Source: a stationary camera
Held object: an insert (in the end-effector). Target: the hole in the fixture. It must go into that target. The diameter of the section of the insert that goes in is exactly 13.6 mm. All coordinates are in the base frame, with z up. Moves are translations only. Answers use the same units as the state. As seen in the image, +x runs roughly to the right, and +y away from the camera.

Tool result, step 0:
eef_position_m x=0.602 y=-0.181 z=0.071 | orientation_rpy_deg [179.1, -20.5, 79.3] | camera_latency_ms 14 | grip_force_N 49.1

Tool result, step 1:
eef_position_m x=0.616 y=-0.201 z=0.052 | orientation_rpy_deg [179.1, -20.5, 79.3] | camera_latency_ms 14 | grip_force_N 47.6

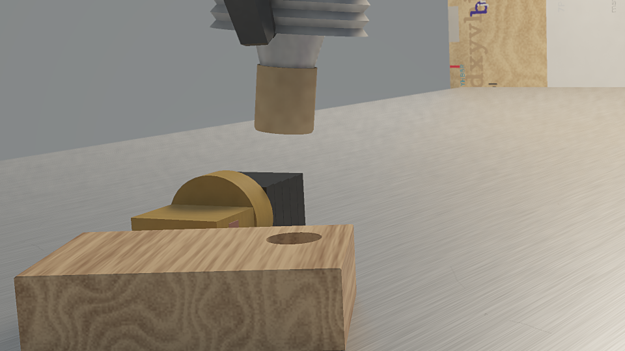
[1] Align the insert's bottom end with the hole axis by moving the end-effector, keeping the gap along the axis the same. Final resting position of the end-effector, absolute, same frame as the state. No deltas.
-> x=0.615 y=-0.187 z=0.052
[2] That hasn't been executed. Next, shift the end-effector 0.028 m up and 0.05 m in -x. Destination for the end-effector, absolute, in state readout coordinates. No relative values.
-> x=0.566 y=-0.201 z=0.080
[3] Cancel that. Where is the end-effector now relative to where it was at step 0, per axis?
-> x=0.014 y=-0.020 z=-0.019
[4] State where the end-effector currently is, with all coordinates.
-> x=0.616 y=-0.201 z=0.052
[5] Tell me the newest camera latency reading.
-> 14 ms
